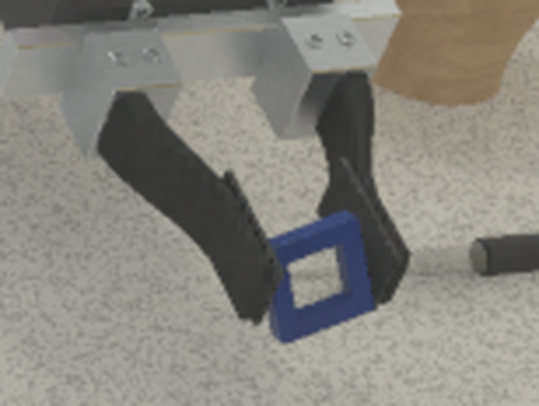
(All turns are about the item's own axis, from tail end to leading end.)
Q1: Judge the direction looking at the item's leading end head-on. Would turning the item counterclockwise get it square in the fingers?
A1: No
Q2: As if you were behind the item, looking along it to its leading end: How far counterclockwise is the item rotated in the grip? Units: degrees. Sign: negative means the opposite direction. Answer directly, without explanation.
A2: -15
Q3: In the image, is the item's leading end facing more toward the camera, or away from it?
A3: Toward
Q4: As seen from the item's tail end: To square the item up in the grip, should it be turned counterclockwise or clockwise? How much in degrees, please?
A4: Counterclockwise, 15 deg
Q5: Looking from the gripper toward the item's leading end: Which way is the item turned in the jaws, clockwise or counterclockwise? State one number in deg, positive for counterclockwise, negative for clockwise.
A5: -15
